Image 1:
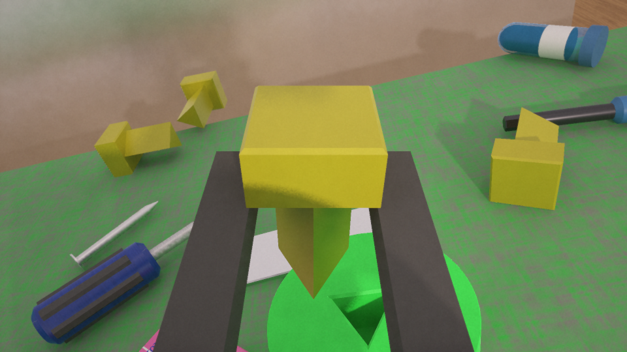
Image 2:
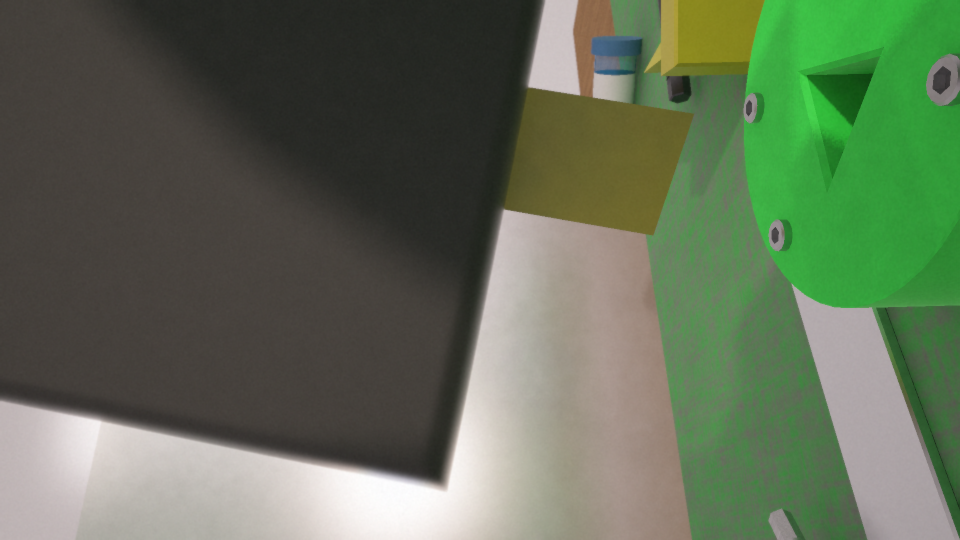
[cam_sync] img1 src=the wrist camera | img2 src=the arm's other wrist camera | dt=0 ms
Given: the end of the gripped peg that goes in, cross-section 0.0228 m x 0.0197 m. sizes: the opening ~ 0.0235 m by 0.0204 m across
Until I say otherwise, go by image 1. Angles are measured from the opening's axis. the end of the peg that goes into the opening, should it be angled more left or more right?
right
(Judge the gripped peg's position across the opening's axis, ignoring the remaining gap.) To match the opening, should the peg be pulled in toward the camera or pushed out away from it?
Pushed out
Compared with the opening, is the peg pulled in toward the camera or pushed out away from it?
Pulled in
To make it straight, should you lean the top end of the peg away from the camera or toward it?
away
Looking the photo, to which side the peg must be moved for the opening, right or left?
Right
